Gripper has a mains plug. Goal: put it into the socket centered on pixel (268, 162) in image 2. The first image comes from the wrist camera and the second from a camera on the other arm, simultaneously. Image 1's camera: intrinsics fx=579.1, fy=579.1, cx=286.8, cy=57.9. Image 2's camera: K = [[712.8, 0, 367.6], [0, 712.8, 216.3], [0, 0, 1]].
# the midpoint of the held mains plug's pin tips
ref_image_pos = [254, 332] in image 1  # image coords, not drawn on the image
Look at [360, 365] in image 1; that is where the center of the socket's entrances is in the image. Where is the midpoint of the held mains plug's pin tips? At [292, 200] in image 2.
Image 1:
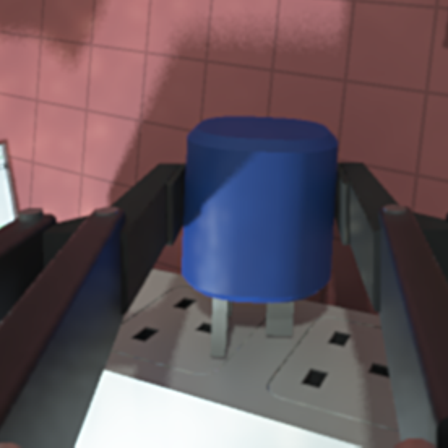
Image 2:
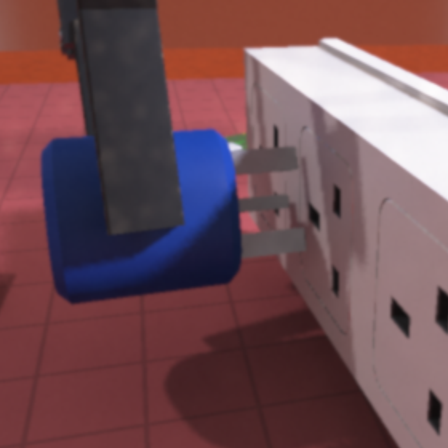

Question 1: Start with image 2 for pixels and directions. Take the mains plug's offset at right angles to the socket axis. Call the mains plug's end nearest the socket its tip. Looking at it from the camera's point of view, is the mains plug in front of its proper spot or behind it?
front
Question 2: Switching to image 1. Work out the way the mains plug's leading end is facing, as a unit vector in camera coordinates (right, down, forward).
[-0.05, 1.00, 0.06]
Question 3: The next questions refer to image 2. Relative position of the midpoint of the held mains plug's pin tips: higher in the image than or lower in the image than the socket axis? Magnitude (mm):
Lower, 12.0 mm
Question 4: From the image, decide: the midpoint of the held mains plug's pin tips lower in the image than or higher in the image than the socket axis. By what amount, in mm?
Lower, 12.0 mm
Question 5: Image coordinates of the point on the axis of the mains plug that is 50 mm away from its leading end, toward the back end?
[105, 217]
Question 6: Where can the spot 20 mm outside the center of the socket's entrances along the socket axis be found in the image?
[206, 168]
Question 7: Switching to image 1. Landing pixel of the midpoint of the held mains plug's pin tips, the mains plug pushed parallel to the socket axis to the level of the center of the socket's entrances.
[253, 338]
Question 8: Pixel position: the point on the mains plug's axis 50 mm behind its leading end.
[261, 169]
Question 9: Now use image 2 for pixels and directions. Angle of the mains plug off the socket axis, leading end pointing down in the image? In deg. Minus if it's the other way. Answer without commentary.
1
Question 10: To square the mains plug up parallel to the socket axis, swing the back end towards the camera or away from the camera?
Towards
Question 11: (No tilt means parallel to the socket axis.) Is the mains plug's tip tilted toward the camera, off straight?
Yes.
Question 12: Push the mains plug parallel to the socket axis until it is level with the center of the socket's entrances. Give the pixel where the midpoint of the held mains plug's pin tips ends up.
[298, 199]
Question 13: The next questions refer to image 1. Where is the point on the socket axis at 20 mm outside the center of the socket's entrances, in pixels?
[361, 295]
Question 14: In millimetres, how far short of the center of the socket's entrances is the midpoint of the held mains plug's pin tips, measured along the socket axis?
2.0 mm
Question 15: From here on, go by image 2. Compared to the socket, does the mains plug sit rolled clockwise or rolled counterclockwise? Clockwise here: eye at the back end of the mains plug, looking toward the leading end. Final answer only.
Counterclockwise
